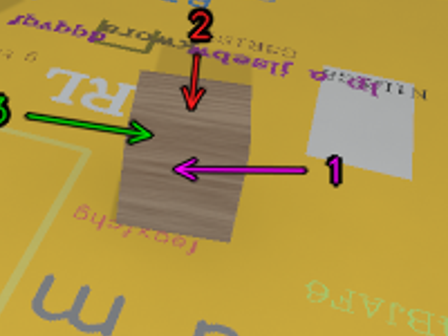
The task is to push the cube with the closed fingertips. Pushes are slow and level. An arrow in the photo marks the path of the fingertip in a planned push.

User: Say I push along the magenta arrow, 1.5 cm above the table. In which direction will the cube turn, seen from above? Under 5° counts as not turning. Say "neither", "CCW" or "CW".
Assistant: CW
